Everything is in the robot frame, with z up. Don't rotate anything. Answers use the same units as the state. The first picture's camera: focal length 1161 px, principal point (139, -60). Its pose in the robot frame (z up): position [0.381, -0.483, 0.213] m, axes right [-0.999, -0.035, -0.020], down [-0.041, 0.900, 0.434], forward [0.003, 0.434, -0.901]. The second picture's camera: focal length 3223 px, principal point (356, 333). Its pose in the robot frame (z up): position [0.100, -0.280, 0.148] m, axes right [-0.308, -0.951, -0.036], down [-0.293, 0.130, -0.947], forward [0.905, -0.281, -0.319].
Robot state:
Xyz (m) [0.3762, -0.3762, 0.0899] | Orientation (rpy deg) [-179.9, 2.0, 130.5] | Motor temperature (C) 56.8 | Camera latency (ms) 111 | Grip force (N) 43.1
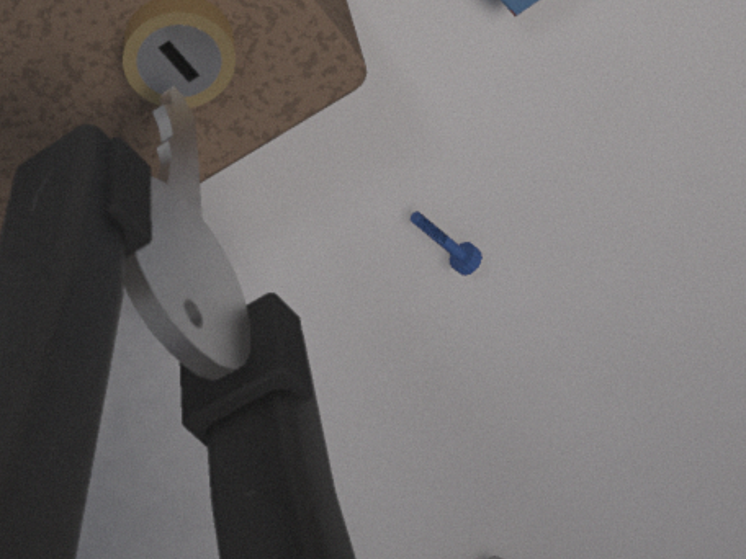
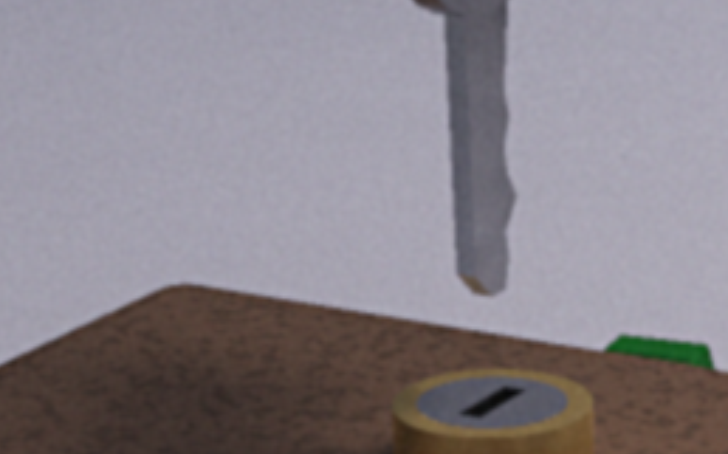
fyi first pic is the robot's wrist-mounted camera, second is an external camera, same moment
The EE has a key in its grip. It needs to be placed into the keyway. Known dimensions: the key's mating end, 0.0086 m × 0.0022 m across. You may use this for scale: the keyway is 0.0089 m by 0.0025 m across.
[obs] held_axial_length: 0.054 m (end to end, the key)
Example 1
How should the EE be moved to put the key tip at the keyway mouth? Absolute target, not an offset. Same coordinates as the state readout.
[0.3751, -0.3758, 0.0791]

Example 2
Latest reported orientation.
[-179.9, 2.0, 130.5]

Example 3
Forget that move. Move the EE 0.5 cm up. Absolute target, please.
[0.3762, -0.3762, 0.0949]
